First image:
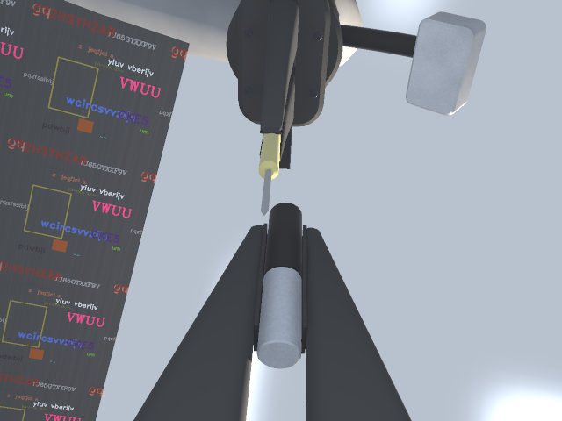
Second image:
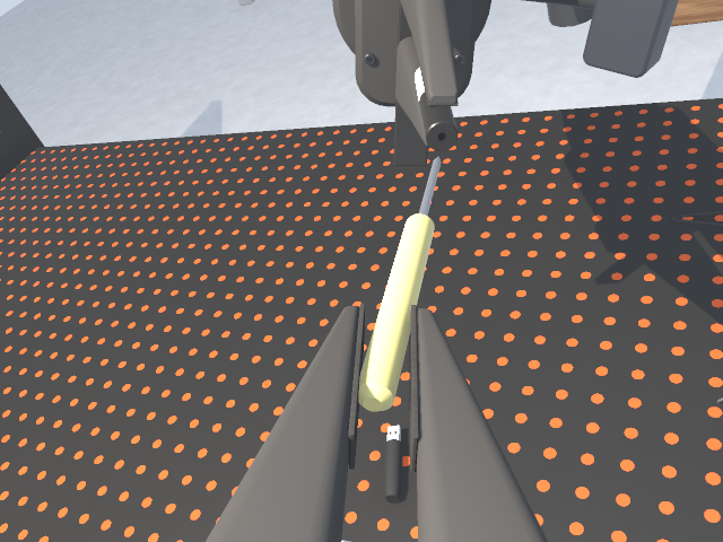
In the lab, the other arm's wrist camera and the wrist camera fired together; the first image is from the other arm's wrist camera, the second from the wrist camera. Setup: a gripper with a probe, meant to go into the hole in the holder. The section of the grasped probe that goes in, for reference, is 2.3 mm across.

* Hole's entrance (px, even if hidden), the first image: (285, 215)
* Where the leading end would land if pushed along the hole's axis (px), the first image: (264, 215)
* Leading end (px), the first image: (264, 215)
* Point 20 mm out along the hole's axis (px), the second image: (449, 169)
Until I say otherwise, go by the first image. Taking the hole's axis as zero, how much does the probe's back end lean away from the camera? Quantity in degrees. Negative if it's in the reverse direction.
12.4
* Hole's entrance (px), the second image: (442, 137)
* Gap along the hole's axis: 0.02 cm
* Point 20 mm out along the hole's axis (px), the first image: (287, 176)
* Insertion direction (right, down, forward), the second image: [0.00, -0.59, 0.81]
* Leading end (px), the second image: (438, 156)
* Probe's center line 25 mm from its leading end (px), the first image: (267, 183)
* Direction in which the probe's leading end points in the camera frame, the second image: [0.21, -0.59, 0.78]
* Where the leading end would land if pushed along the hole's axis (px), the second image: (438, 156)
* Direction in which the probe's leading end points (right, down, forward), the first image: [-0.01, 0.41, -0.91]
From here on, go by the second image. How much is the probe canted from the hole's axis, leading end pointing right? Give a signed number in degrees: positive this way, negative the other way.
12.1
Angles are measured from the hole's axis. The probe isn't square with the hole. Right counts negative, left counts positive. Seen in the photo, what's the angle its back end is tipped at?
12.1°
